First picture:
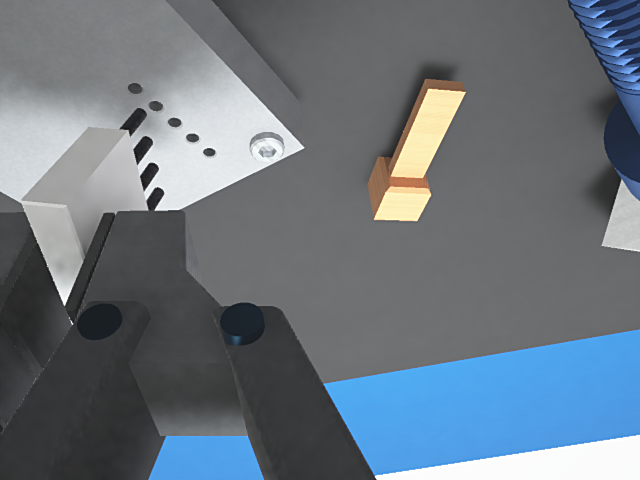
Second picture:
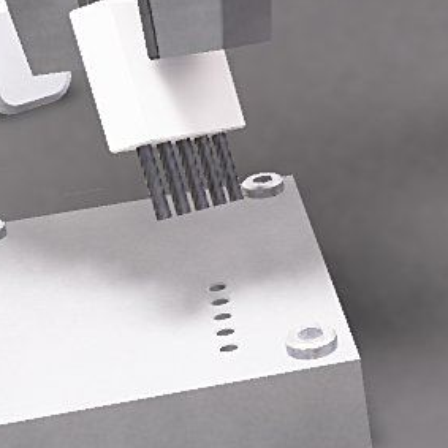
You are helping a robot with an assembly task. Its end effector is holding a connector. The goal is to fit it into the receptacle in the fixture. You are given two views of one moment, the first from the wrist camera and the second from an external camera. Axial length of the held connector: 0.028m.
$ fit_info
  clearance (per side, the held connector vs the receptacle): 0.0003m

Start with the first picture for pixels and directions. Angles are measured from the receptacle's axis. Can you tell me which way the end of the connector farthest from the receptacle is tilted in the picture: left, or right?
Left
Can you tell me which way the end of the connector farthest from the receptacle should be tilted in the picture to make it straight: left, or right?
Right
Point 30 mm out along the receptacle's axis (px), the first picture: (168, 256)
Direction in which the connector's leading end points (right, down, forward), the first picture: [0.17, -0.64, 0.75]
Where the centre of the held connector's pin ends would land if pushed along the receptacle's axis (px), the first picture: (157, 108)
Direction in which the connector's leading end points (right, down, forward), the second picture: [0.26, 0.95, 0.15]
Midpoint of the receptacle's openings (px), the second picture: (222, 315)
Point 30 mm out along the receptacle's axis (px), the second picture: (184, 108)
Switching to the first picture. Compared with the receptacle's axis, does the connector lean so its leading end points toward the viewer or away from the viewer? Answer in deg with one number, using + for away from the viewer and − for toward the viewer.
+11
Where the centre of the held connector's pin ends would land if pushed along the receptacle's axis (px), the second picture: (219, 302)
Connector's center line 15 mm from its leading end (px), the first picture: (115, 221)
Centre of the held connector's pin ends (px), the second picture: (202, 209)
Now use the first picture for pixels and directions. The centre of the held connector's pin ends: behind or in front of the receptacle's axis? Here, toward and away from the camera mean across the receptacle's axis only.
In front
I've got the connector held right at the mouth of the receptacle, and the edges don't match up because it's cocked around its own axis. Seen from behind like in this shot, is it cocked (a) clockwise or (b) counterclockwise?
a
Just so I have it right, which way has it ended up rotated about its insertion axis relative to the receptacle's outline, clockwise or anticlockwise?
Clockwise
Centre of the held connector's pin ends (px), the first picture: (153, 167)
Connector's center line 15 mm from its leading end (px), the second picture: (171, 102)
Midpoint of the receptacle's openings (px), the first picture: (174, 123)
